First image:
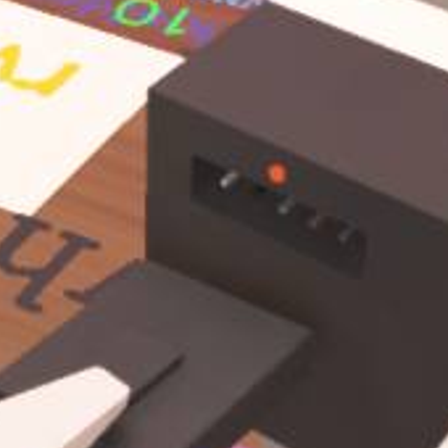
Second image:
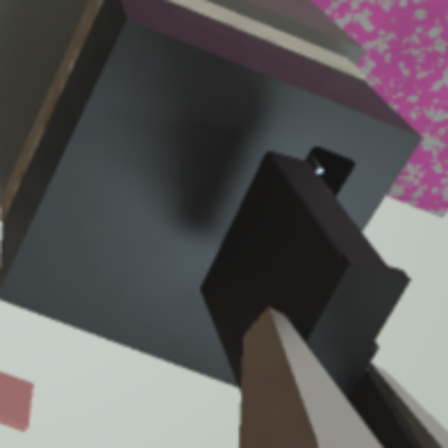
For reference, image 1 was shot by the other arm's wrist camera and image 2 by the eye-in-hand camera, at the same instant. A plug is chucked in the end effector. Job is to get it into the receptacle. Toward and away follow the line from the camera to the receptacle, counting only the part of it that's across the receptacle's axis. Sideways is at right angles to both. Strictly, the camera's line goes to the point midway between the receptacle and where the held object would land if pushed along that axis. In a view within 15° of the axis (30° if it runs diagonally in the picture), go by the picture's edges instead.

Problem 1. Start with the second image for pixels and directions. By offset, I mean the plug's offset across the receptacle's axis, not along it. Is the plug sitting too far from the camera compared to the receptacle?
No
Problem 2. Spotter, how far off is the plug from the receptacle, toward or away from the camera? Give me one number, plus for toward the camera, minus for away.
+7.4 mm
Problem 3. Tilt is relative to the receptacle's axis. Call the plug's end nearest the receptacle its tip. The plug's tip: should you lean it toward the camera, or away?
away
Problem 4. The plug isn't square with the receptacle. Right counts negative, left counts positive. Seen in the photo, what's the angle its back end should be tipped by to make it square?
2.4°
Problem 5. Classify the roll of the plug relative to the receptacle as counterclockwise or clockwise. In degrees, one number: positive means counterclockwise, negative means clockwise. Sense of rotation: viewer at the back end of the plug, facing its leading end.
4.0
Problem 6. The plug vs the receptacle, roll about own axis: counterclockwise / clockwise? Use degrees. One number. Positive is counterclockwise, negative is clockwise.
4.0
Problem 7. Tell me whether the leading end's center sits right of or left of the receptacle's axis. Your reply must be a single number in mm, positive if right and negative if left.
-5.8
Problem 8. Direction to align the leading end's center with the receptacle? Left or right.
Right
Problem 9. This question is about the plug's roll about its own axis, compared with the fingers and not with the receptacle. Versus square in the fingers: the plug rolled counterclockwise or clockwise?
Counterclockwise
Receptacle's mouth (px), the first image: (275, 216)
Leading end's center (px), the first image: (227, 315)
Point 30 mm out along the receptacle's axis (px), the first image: (118, 355)
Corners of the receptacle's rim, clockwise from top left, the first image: (191, 152), (367, 233), (361, 282), (190, 200)
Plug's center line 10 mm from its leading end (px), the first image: (177, 357)
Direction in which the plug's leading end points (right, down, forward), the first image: [0.62, -0.43, 0.66]
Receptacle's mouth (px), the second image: (294, 221)
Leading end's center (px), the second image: (252, 227)
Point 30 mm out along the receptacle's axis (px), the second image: (360, 339)
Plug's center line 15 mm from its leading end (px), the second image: (285, 288)
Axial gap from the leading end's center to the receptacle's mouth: 9.0 mm
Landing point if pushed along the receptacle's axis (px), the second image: (239, 199)
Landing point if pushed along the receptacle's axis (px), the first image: (270, 276)
